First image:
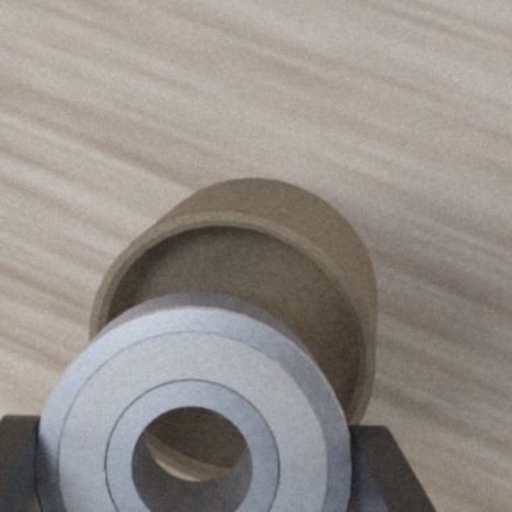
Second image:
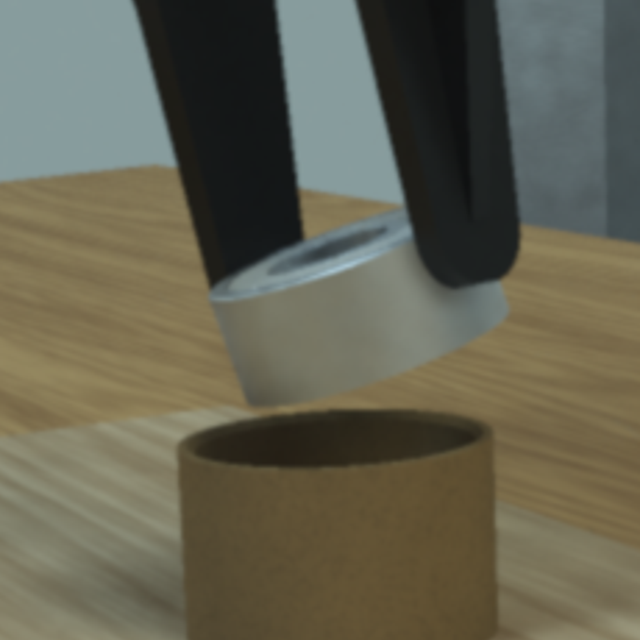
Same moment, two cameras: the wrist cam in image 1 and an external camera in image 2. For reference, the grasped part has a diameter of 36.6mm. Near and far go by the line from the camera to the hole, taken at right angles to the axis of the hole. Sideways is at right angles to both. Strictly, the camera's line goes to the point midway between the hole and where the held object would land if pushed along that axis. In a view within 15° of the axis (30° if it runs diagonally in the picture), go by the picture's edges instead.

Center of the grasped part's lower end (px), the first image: (196, 428)
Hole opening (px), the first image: (225, 353)
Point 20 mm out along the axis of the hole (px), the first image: (193, 418)
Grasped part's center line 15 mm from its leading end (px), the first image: (191, 465)
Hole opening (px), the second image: (333, 437)
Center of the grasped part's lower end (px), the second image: (376, 355)
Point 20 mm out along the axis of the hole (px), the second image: (327, 289)
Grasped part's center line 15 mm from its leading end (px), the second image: (339, 250)
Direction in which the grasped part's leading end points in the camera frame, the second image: [0.36, 0.91, 0.21]
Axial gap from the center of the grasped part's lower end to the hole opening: 10.3 mm
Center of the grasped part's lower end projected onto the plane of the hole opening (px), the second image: (378, 431)
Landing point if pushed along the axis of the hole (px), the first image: (212, 394)

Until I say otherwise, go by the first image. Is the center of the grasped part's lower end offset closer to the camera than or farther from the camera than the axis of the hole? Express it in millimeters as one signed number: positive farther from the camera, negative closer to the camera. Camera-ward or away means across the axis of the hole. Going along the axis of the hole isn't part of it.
6.8

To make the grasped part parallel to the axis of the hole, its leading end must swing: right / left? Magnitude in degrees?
Right, 5°

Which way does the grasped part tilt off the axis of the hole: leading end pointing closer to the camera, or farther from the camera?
Farther

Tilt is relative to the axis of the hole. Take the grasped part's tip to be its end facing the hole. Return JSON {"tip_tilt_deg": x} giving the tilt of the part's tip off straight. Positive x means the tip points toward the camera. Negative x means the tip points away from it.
{"tip_tilt_deg": -16}
